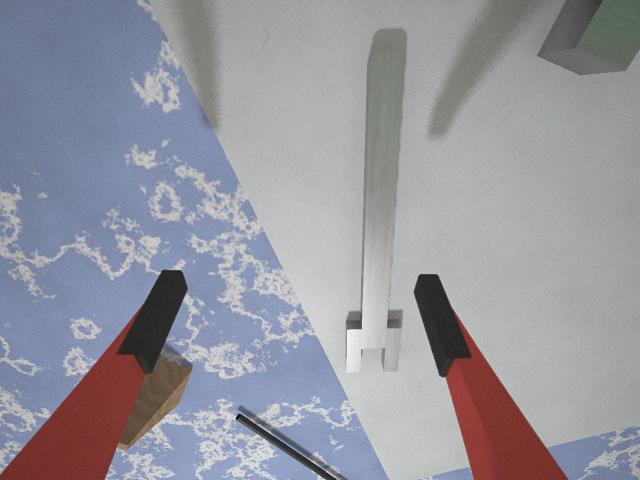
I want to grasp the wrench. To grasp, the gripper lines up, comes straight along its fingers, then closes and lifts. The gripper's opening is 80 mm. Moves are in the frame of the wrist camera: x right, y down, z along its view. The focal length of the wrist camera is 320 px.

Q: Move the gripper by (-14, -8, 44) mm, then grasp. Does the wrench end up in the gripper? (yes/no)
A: no
